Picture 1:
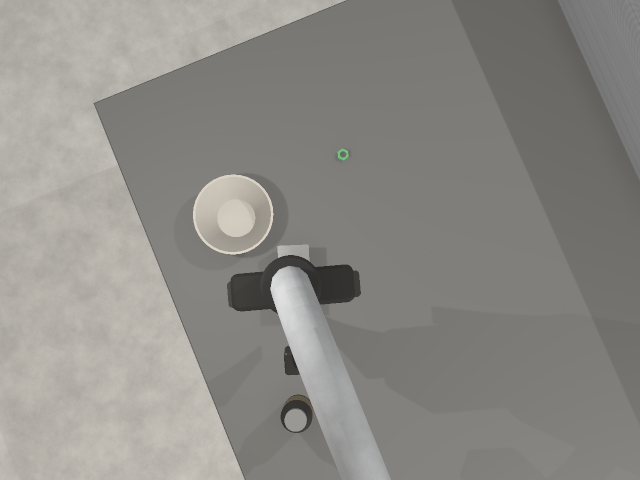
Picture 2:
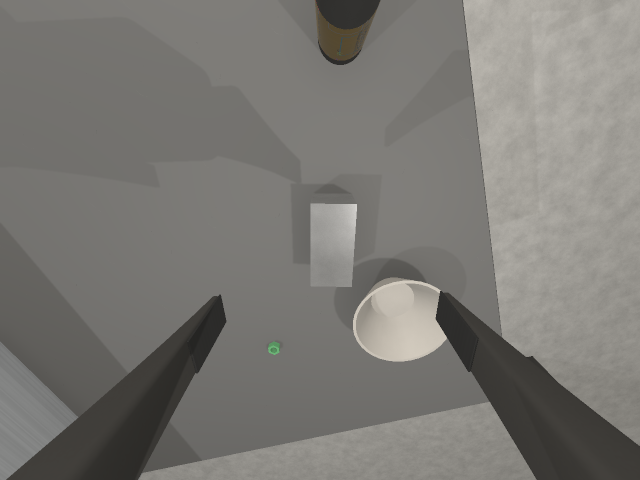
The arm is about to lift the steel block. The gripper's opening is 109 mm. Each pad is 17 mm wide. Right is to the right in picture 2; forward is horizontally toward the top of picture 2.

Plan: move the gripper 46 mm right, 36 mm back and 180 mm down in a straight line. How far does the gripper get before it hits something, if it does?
About 151 mm
